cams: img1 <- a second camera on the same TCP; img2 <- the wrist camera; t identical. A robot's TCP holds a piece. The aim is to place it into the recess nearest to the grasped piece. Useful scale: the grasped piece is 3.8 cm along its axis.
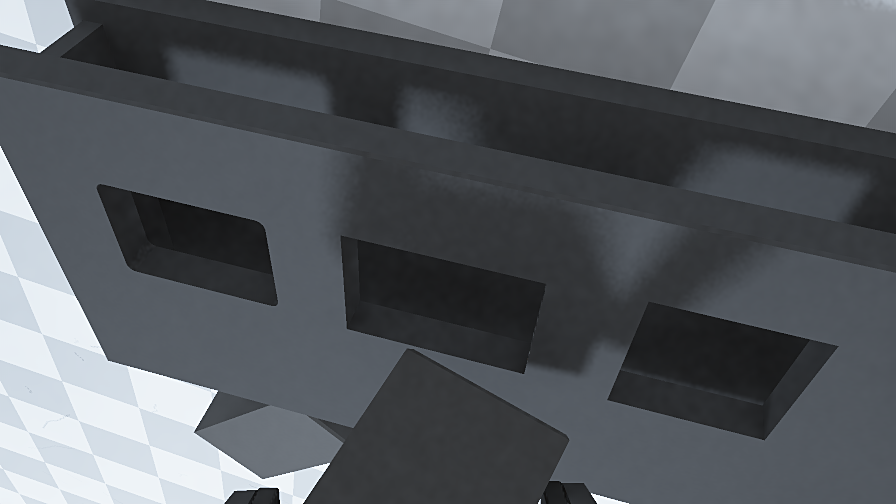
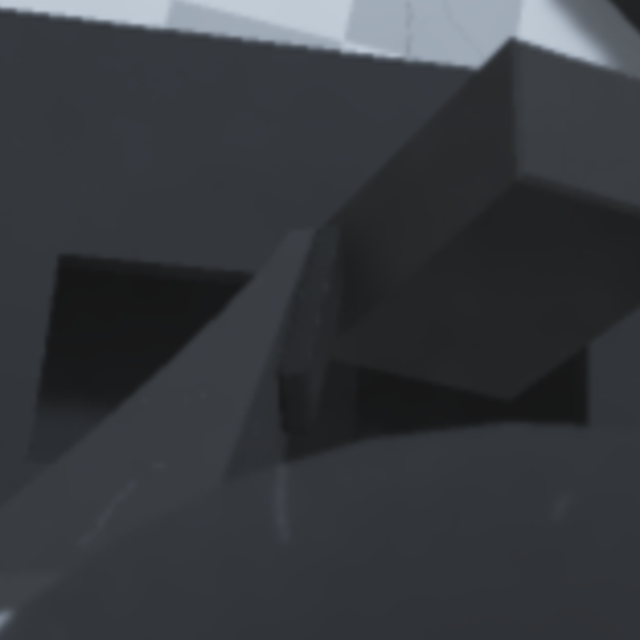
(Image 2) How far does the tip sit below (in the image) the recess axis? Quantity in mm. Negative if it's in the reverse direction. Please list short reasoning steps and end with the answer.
Tip at [415, 313], recess at [474, 392]
Gap along the axis ≈ 9.3 mm
Pushed straight in, it lands at [396, 332]
Its miss has a component of 56.1 px up in the image
Scale that way ≈ 9.52 px/mm
Offset = 56.1 / 9.52 = 5.9 mm
Answer: -5.9
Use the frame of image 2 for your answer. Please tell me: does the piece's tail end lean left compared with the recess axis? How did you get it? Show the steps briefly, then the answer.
Tip at [415, 313]
30 mm back along its center line: [572, 179]
If it were straight, that would be at [490, 236]
The difference has a component of 89.4 px right
At about 10.94 px/mm, that's 89.4 / 10.94 = 8.2 mm
Its tail end leans asin(8.2 / 30) = 16° that way, so its tip points left
Answer: no
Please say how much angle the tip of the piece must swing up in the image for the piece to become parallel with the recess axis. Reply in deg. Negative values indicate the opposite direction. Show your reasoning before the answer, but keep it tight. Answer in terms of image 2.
Tip at [415, 313]
30 mm back along its center line: [572, 179]
If it were straight, that would be at [490, 236]
The difference has a component of 69.0 px up in the image
At about 11.1 px/mm, that's 69.0 / 11.1 = 6.2 mm
Its tail end leans asin(6.2 / 30) = 12° that way, so its tip points down in the image
Answer: 12
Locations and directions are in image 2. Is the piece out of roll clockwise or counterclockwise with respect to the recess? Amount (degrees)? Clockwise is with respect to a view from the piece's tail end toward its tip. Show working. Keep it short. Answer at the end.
Across its tip, its midline runs from [325, 291] to [500, 334]
Matched to the recess, that would run from [325, 295] to [500, 330]
So it's rolled about 2° clockwise
Answer: 2° clockwise
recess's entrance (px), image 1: [437, 308]
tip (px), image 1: [484, 408]
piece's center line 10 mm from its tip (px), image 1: [443, 479]
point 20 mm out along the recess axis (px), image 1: [389, 443]
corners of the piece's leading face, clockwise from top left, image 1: [413, 348], [566, 434], [549, 464], [416, 387]
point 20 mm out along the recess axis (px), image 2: [526, 355]
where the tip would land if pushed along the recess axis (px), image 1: [499, 350]
